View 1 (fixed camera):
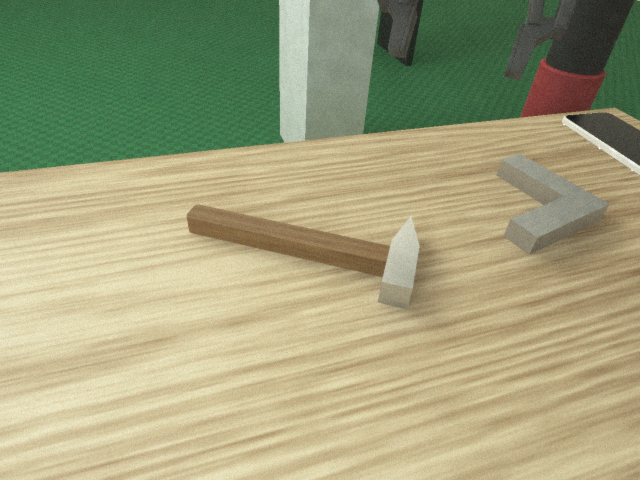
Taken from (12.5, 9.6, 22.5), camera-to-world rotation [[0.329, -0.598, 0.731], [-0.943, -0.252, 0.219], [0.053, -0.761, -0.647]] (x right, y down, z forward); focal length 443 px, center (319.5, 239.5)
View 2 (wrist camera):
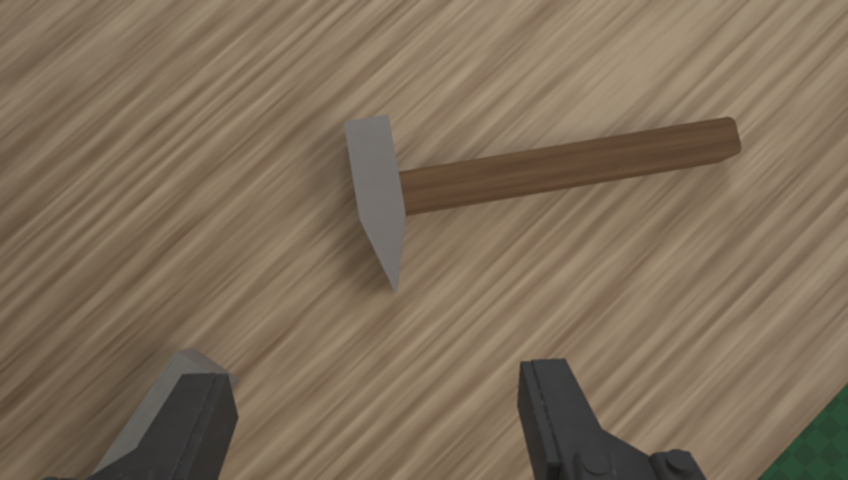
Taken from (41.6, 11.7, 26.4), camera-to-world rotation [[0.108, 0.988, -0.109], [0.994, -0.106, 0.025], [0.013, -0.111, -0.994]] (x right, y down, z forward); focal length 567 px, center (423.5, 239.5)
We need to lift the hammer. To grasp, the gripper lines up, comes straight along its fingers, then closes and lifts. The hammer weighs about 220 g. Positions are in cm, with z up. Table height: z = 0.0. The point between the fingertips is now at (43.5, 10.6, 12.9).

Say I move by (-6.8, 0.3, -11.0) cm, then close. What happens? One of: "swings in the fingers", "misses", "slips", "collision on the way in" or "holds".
holds

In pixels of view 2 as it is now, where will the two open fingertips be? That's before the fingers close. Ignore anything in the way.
(309, 194) and (460, 189)

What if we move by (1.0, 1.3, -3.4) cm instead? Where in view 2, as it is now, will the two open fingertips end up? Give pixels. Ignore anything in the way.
(318, 407) and (545, 398)

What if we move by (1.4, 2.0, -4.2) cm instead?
(348, 412) and (565, 403)

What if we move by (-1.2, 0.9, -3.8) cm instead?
(300, 332) and (519, 323)
